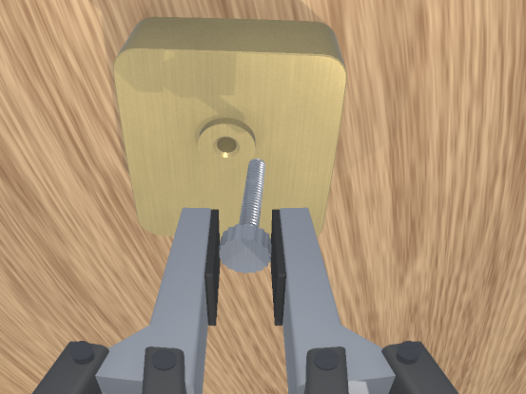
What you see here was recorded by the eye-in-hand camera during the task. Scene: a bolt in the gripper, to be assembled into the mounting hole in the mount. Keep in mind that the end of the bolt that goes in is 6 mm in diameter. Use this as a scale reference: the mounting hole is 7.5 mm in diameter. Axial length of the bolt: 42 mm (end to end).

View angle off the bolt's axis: 37°
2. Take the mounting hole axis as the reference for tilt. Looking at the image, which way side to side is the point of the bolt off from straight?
Right
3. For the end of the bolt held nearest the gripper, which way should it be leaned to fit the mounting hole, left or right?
right
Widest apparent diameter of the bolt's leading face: 17 px
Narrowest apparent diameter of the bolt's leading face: 13 px
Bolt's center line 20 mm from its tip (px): (251, 203)
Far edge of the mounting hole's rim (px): (225, 154)
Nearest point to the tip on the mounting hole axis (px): (223, 173)
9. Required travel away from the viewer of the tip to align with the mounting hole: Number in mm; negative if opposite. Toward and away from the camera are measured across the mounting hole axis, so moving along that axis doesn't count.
+5.3
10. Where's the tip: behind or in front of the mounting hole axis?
In front
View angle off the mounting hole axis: 39°
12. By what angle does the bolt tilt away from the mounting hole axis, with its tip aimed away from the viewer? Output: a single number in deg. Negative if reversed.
+4
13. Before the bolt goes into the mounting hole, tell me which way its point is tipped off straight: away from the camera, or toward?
Away
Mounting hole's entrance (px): (226, 147)
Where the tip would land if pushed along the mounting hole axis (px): (258, 138)
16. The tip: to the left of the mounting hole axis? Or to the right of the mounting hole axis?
Right
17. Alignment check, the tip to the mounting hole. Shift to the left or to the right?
Left
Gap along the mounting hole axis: 15.1 mm
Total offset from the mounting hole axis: 12.6 mm
